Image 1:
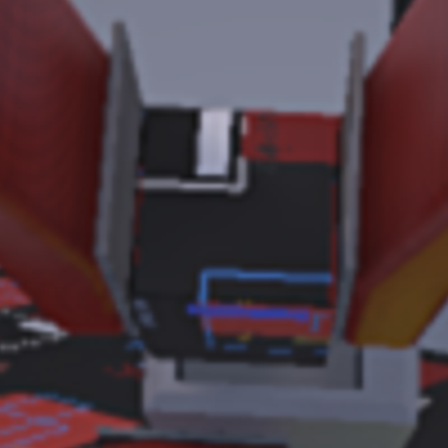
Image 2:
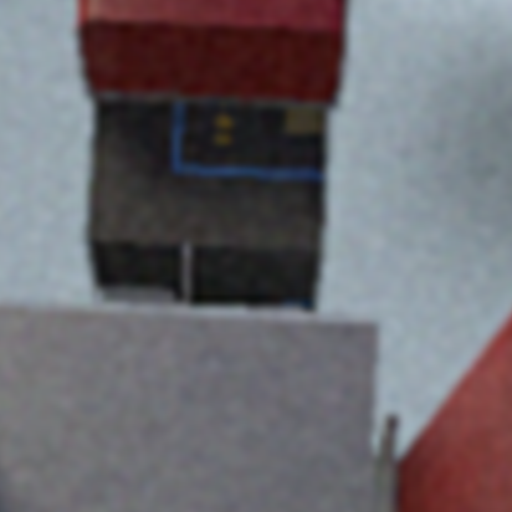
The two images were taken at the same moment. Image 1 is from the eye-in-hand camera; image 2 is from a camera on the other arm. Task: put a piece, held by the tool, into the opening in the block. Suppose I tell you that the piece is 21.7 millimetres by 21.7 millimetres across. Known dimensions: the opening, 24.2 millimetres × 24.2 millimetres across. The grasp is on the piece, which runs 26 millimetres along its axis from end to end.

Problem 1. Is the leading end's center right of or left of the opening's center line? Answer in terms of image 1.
Left

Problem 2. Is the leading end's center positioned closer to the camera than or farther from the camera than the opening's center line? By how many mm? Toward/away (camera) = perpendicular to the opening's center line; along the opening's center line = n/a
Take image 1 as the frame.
0.5 mm farther

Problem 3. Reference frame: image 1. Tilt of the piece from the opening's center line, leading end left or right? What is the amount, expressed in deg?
0 degrees
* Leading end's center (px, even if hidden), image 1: (243, 281)
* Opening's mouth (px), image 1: (272, 295)
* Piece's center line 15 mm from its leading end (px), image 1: (239, 239)
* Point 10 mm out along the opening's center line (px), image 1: (272, 270)
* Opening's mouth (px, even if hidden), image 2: (205, 382)
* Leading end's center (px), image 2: (205, 316)
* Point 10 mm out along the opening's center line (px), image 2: (209, 288)
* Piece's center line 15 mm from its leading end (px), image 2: (212, 172)
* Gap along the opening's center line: 4.8 mm
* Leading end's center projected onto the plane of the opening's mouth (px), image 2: (203, 364)
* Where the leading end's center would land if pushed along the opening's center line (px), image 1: (243, 293)
